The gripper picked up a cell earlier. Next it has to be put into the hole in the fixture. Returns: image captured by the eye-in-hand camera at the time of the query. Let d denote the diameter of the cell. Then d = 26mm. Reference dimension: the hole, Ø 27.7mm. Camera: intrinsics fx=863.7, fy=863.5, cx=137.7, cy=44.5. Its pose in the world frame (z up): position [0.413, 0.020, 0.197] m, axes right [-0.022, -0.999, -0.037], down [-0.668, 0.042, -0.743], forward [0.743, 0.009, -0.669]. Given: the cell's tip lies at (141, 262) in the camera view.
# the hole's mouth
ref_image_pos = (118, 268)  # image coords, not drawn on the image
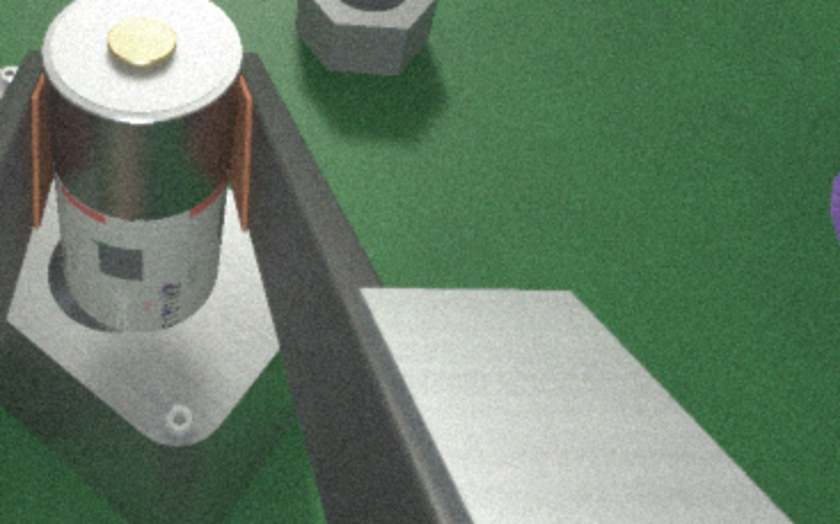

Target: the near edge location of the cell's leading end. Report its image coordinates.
(147, 333)
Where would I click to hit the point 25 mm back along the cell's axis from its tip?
(141, 168)
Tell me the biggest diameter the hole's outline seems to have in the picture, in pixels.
141
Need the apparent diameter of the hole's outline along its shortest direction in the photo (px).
121
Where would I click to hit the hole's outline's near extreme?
(122, 332)
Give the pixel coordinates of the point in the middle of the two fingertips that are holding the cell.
(142, 105)
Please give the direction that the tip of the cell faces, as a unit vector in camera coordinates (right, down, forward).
[0.00, 0.73, 0.68]
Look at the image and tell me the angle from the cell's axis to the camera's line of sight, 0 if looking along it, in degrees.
33
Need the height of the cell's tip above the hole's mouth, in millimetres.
21
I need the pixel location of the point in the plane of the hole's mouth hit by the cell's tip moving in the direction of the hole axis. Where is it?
(145, 327)
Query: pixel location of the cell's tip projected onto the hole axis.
(112, 201)
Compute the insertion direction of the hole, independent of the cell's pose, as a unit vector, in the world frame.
[0.00, 0.00, -1.00]
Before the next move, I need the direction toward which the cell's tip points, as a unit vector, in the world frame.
[0.02, 0.04, -1.00]
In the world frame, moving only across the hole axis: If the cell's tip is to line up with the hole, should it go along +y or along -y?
+y
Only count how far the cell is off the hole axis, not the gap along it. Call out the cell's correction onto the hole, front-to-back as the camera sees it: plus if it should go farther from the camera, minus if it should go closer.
+13 mm
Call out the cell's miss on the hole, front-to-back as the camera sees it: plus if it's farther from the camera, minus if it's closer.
-13 mm
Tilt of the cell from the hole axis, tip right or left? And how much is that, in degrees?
2 degrees left
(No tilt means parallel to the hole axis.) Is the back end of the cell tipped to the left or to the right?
right
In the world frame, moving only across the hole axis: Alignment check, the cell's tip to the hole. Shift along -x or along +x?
+x
